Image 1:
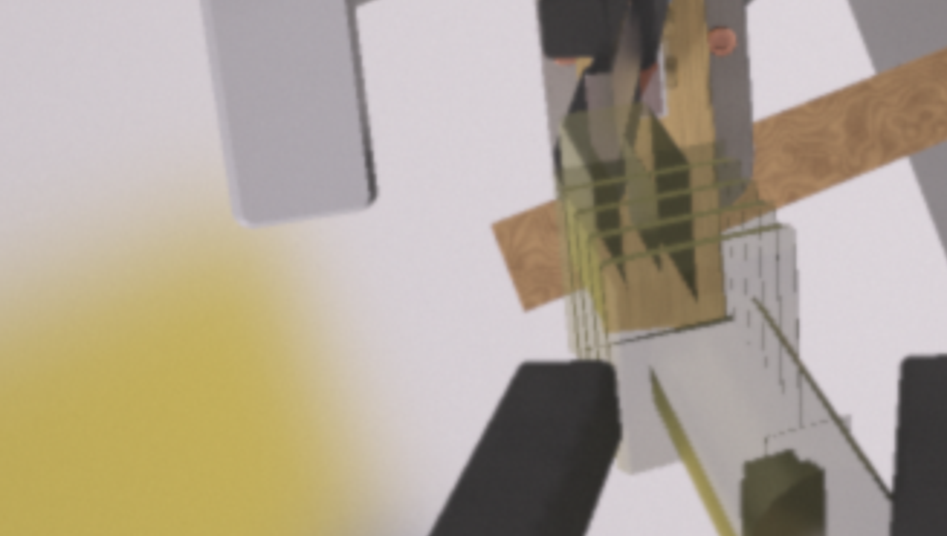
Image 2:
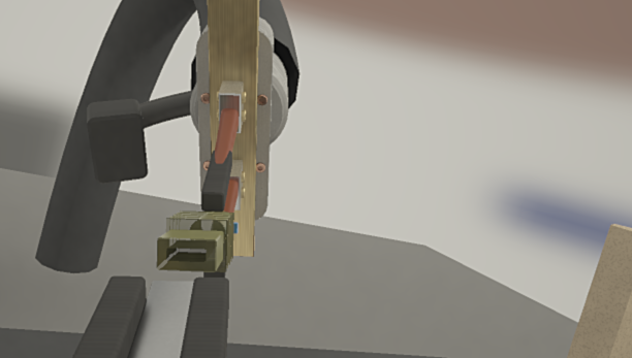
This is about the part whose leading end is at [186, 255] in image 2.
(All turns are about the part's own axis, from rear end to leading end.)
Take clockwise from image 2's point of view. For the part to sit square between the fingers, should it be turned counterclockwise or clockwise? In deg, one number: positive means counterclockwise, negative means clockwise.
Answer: -2
